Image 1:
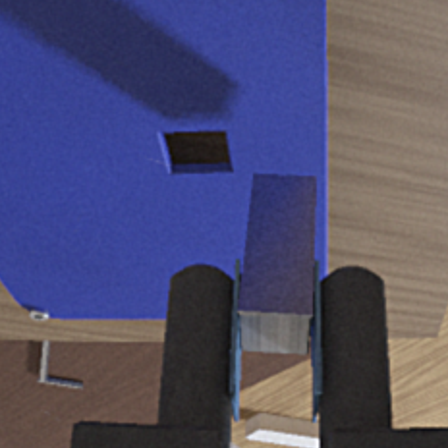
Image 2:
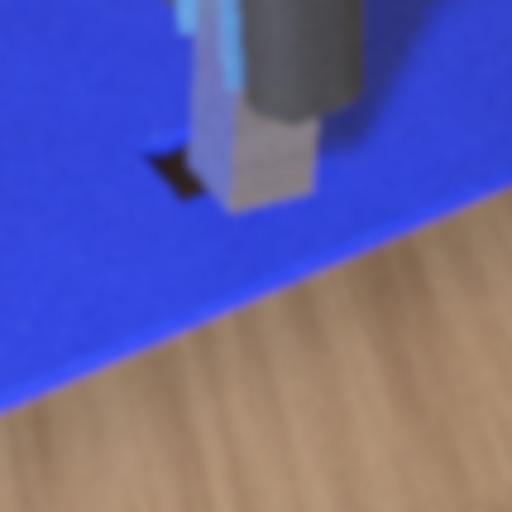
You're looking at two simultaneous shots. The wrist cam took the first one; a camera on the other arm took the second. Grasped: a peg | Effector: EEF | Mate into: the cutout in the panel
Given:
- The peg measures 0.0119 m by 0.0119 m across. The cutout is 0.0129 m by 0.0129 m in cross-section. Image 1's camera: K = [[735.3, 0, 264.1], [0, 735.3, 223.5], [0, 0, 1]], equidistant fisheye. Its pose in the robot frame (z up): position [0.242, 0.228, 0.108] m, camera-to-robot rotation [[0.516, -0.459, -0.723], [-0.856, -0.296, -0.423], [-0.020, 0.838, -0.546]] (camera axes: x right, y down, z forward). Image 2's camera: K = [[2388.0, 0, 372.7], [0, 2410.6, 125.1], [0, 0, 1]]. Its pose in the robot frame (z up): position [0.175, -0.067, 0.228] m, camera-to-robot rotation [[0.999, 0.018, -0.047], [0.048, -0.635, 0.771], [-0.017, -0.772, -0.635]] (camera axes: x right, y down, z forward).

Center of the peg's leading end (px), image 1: (284, 194)
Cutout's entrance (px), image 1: (196, 153)
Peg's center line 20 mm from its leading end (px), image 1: (278, 278)
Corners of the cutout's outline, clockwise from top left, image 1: (159, 133), (224, 131), (231, 171), (170, 173)
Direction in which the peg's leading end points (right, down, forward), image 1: [0.07, -0.75, 0.65]
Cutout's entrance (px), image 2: (201, 158)
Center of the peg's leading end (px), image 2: (250, 181)
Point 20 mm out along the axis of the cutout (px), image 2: (192, 41)
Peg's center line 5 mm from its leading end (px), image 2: (252, 149)
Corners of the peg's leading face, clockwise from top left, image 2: (193, 168), (269, 150), (307, 194), (230, 214)
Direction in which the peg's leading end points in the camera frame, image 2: [-0.08, 0.83, 0.55]
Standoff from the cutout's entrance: 9.4 mm
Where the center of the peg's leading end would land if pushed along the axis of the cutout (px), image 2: (253, 235)
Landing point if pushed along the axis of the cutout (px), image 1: (284, 156)
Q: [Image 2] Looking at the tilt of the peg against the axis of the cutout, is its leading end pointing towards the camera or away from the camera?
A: Towards
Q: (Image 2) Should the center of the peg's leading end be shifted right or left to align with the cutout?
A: Left
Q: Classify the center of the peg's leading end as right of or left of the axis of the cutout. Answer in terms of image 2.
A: Right
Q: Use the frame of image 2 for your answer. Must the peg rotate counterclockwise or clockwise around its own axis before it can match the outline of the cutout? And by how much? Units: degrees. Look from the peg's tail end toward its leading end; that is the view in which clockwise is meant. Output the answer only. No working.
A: 4° counterclockwise
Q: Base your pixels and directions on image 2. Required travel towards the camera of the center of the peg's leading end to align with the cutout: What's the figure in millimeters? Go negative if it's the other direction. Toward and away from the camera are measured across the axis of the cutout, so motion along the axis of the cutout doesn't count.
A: -16.5
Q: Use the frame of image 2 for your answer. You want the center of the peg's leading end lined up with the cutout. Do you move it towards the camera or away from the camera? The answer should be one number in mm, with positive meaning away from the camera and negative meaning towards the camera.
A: 16.5
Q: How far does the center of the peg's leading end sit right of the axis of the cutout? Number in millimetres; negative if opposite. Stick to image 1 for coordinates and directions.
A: 17.7
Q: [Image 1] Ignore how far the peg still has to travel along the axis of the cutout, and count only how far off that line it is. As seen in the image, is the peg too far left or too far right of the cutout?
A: Too far right
